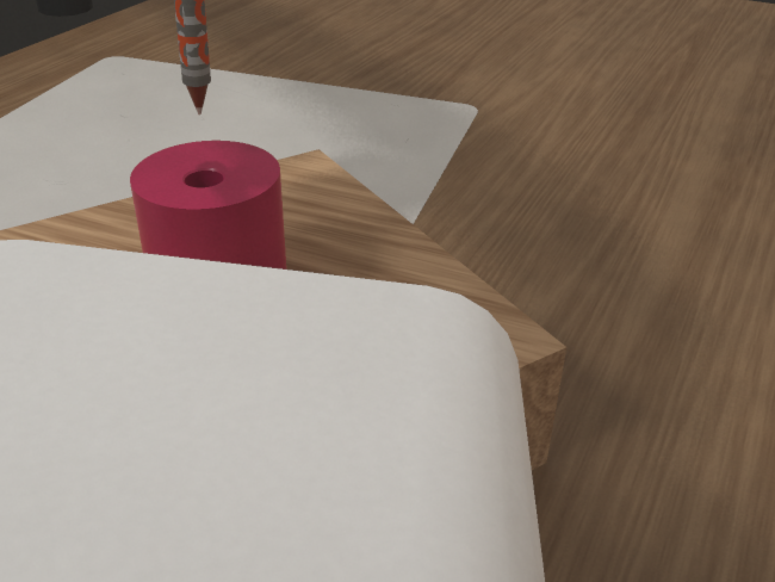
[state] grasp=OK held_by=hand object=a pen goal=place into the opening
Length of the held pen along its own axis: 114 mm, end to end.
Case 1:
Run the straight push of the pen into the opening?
No. Tilt the pen's back end 3° farther from the camera, pivoting on its lower end. Move the pen 0.96 cm closer to the camera. Then push it straight in.
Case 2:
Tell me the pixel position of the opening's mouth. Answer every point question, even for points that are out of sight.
[203, 177]
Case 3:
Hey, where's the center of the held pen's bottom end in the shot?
[199, 114]
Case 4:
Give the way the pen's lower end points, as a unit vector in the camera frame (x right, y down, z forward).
[-0.05, 0.80, 0.60]
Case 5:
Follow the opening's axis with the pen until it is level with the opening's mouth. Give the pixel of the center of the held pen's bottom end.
[205, 161]
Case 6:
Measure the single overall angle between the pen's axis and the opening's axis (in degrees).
3
